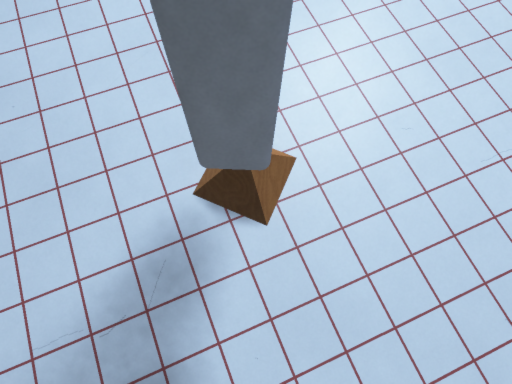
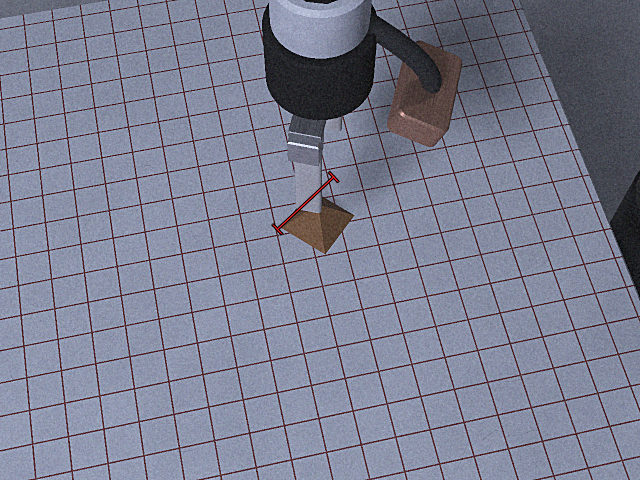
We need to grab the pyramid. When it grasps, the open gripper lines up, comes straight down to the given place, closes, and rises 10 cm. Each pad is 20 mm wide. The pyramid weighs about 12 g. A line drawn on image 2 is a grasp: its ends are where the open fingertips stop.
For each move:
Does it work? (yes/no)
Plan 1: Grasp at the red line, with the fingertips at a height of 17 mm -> no
